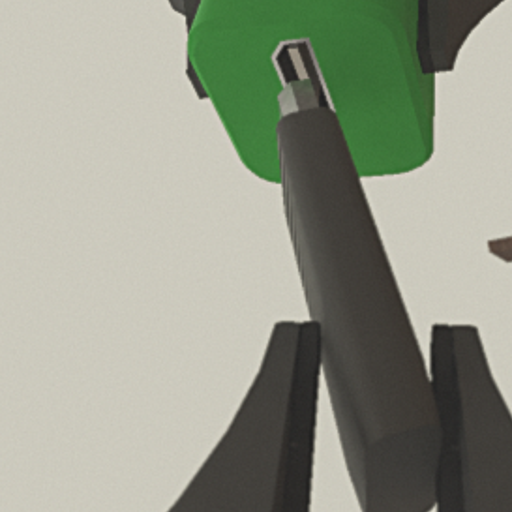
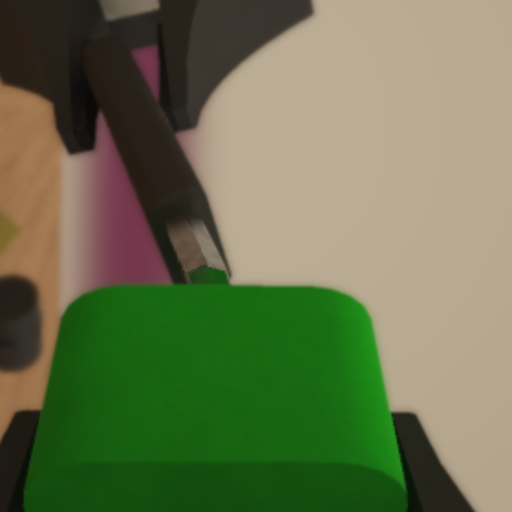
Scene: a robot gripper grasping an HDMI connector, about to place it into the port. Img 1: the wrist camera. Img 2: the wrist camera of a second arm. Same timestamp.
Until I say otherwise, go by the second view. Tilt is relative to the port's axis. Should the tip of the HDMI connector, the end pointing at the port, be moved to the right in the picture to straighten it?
No

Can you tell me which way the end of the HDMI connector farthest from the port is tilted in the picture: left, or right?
Left
